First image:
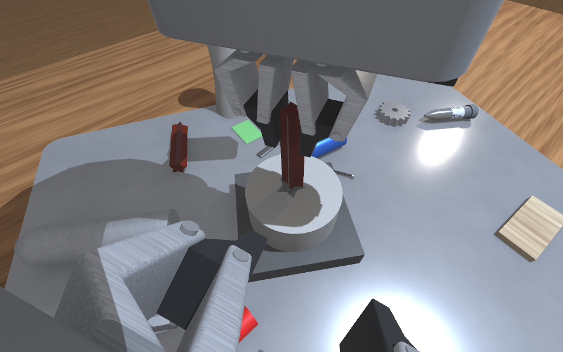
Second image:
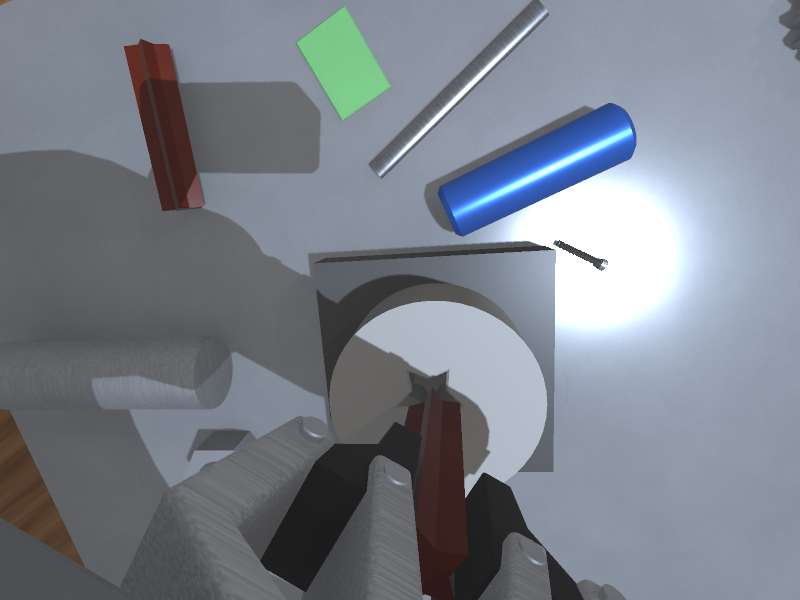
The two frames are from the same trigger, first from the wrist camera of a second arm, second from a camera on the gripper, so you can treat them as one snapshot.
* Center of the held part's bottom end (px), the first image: (293, 181)
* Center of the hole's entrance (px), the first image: (290, 185)
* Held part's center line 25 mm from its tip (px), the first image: (293, 156)
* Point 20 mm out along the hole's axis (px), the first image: (291, 168)
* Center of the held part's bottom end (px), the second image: (435, 412)
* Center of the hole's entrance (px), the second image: (429, 397)
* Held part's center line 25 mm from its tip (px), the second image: (431, 455)
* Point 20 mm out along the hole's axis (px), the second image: (426, 428)
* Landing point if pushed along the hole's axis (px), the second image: (435, 402)
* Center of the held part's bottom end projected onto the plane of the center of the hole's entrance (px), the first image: (293, 187)
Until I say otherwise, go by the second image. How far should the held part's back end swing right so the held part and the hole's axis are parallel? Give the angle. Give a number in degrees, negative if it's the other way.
1
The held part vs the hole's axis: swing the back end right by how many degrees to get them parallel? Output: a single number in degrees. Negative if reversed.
1
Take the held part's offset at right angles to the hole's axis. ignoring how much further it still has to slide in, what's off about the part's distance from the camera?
it's too far
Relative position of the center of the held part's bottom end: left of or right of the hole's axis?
Right
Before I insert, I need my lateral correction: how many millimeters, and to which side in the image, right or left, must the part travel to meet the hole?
2.2 mm, left
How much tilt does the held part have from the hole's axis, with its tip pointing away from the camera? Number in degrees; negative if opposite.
3
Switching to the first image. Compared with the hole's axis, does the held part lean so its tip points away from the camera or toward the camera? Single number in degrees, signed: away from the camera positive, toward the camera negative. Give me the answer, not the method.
-3
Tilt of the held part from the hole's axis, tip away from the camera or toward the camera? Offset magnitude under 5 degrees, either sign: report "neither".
neither
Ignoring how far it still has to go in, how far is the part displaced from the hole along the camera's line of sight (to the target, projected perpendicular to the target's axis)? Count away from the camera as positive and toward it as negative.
-1.3 mm
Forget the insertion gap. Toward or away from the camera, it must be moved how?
Away from the camera
